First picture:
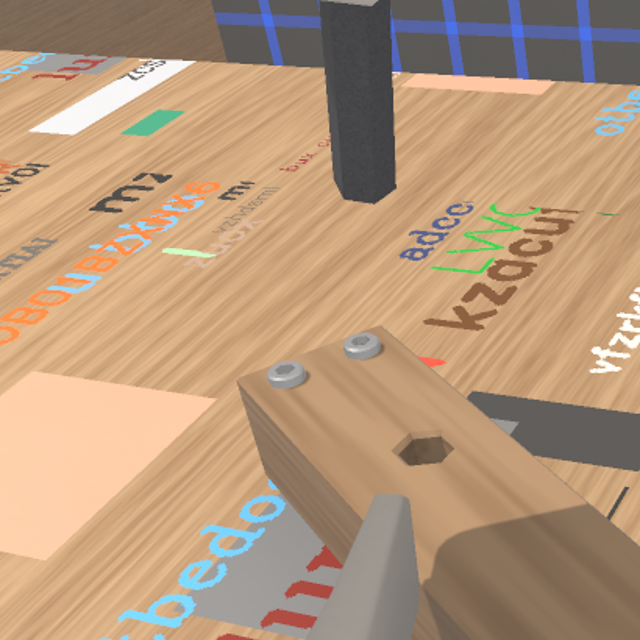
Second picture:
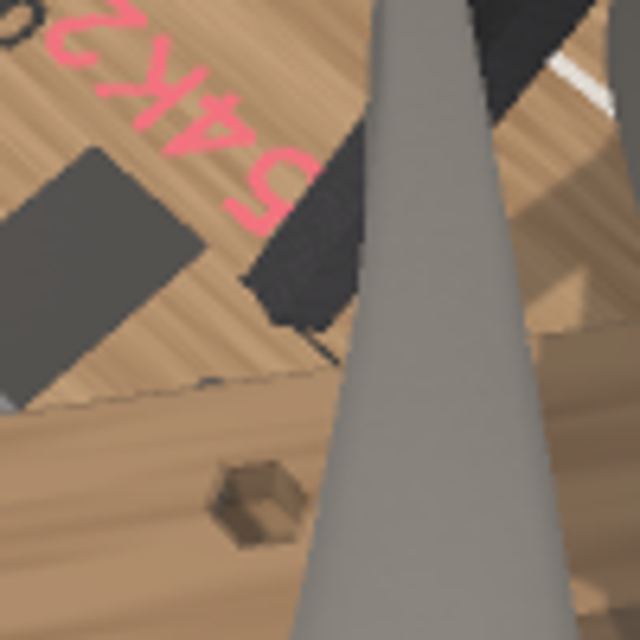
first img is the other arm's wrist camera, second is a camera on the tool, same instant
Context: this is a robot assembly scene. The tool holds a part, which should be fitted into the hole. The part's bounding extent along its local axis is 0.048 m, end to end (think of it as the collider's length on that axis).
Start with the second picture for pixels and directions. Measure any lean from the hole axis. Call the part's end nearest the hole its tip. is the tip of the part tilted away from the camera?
no
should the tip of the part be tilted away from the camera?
yes
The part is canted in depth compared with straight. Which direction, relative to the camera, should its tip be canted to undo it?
Away from the camera
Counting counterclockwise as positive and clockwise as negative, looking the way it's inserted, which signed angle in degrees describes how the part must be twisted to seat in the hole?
9°
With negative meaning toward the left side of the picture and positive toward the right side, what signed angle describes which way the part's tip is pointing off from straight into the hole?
-18°
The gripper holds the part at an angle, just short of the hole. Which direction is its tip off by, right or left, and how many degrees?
Left, 18 degrees
